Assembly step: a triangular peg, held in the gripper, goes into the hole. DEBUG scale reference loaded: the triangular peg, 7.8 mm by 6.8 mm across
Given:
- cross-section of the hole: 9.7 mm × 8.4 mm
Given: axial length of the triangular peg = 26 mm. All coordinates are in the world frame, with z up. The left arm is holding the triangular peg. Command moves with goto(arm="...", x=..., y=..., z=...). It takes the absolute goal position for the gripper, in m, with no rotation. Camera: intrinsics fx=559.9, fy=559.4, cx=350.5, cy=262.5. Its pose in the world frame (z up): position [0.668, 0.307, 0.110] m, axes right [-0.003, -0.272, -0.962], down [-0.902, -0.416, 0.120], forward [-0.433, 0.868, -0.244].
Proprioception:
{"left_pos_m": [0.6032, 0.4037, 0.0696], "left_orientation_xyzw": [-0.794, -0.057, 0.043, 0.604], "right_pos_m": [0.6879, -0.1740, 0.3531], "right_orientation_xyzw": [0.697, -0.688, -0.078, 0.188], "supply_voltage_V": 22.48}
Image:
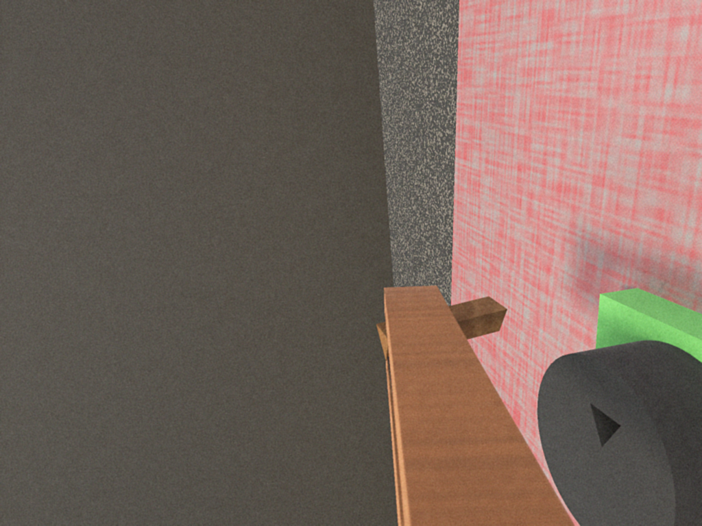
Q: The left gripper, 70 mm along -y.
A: goto(arm="left", x=0.6032, y=0.3337, z=0.0696)
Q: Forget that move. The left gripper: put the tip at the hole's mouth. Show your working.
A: Now at [0.6032, 0.4037, 0.0696]
Move by [-0.0233, -0.0148, -0.0200]
x: 0.6032 - 0.0233 = 0.5799
y: 0.4037 - 0.0148 = 0.3889
z: 0.0696 - 0.0200 = 0.0496
Final answer: goto(arm="left", x=0.5799, y=0.3889, z=0.0496)
